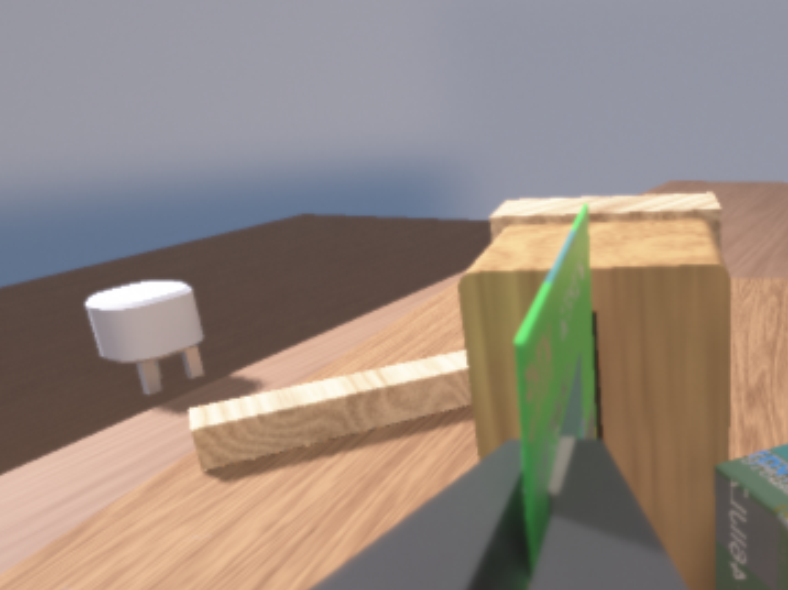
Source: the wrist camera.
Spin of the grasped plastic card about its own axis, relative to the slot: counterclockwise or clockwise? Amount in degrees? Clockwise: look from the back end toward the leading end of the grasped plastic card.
2 degrees clockwise
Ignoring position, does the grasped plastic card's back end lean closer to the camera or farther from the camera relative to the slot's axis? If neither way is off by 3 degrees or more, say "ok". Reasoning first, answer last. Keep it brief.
If it were straight, the grasped plastic card would be seen about 19° from end-on
It's seen about 19° from end-on
Its back end leans 19 - 19 = 0°
Answer: ok
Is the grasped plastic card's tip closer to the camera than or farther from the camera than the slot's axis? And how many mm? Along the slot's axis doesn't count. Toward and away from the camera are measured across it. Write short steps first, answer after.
Leading end at (590, 330), slot at (598, 419)
Gap along the axis ≈ 15.7 mm
Pushed straight in, it lands at (595, 308)
Its miss has a component of 108.1 px closer to the camera
Scale that way ≈ 3.89 px/mm
Offset = 108.1 / 3.89 = 27.8 mm
Answer: 27.8 mm closer
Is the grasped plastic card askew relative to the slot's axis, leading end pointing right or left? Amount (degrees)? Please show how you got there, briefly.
Leading end at (590, 330)
50 mm back along its center line: (567, 432)
If it were straight, that would be at (567, 434)
The difference has a component of 0.6 px left
At about 6.54 px/mm, that's 0.6 / 6.54 = 0.1 mm
Its back end leans asin(0.1 / 50) = 0° that way
Answer: 0 degrees
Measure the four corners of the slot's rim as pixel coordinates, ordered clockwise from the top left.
(588, 315), (595, 315), (607, 513), (601, 513)
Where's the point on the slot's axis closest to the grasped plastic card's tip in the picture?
(594, 448)
